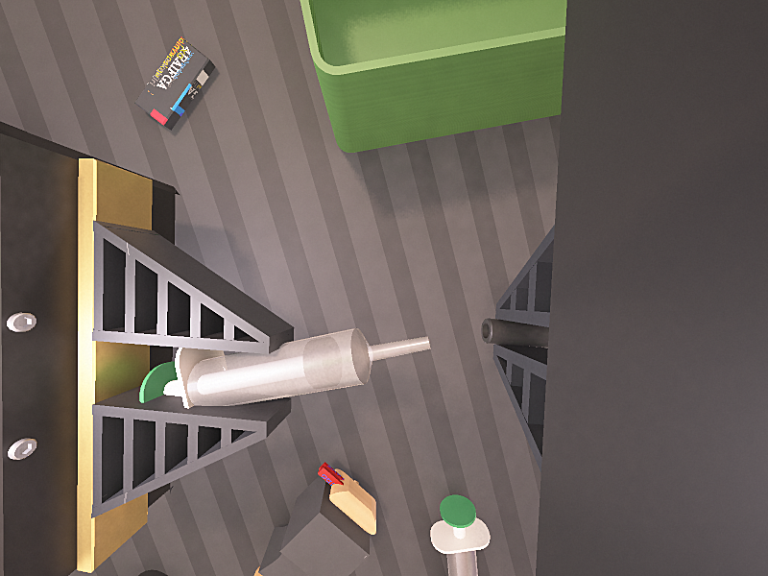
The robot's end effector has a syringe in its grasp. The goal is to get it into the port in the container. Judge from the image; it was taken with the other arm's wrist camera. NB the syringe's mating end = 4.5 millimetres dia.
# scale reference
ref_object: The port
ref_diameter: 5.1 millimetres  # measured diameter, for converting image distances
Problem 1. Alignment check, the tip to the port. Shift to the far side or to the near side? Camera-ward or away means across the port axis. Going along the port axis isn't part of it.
far side
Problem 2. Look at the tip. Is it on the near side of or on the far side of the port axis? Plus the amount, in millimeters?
near side, 7.5 mm
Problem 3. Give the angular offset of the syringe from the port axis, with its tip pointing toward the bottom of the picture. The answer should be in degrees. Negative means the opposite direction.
-14.7
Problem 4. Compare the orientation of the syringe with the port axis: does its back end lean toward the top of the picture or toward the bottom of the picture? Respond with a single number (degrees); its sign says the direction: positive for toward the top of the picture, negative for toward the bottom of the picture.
-14.7
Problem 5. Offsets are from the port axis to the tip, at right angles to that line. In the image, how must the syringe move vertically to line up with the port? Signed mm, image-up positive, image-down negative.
+4.7 mm
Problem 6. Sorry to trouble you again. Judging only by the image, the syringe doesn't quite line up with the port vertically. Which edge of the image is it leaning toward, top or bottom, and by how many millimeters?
Bottom, 4.7 mm
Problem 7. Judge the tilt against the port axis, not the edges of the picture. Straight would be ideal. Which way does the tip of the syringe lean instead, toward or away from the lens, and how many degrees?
Toward the lens, 17.9°
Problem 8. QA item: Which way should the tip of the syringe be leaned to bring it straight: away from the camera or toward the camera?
The tip should be leaned 17.9° away from the camera.
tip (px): (429, 342)
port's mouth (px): (485, 330)
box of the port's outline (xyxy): [482, 322, 489, 338]
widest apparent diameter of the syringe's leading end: 13 px
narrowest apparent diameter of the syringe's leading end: 1 px
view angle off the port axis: 65.7°
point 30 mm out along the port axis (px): (393, 324)
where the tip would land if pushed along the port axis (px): (496, 346)
